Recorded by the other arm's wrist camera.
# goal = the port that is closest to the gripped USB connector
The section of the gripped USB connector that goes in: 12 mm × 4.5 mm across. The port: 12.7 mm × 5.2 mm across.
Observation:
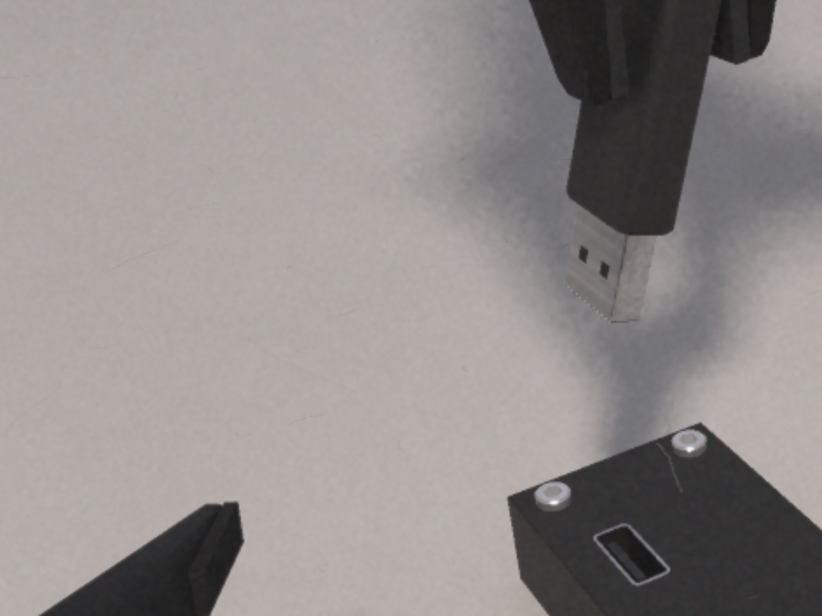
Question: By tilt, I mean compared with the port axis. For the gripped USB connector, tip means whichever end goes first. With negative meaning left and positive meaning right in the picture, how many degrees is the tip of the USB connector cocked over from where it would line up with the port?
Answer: -16°
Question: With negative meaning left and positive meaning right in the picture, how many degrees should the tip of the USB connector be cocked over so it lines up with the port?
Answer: 16°
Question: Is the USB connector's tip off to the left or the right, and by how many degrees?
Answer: The left, 16°
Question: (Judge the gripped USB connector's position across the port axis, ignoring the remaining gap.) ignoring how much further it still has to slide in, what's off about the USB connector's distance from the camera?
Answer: it's too close
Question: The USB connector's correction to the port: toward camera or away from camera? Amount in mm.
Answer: Away from camera, 0.6 mm.
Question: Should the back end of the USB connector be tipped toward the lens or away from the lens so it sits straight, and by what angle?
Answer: Toward the lens, 7°
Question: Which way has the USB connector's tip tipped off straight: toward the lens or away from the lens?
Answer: Toward the lens, by 7°.
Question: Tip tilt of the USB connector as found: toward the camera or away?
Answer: As found, the tip is tilted 7° toward the camera.
